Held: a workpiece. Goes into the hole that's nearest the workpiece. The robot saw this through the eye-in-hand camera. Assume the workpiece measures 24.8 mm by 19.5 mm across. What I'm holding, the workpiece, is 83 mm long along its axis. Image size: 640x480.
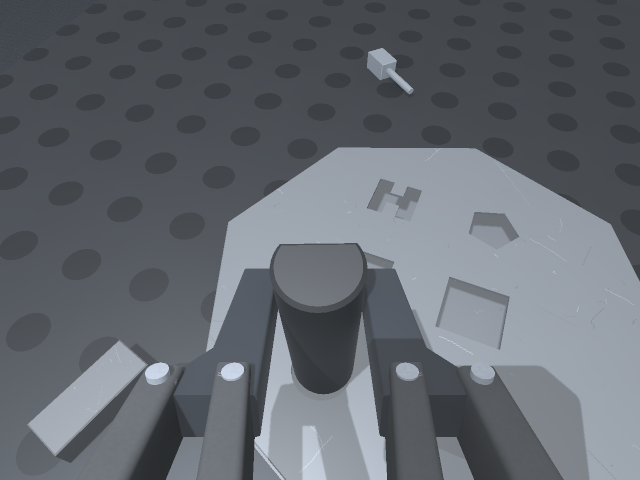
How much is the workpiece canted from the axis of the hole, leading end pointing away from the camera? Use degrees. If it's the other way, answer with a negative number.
4.5
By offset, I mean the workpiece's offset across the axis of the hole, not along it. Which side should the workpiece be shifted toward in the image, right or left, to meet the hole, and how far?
Left, 0.8 mm
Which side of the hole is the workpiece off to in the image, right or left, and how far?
Right, 0.8 mm
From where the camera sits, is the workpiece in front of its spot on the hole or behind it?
behind
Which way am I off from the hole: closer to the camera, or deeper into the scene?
Deeper into the scene.
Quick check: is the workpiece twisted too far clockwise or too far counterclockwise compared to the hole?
counterclockwise
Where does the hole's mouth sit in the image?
[321, 369]
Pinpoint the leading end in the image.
[323, 363]
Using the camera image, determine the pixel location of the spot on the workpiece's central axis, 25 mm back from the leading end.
[322, 343]
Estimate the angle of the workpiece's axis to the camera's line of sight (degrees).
16.7
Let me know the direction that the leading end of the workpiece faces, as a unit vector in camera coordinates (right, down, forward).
[0.02, 0.54, 0.84]
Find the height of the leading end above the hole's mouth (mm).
3.5
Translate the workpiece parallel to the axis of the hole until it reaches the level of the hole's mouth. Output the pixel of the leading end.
[323, 366]
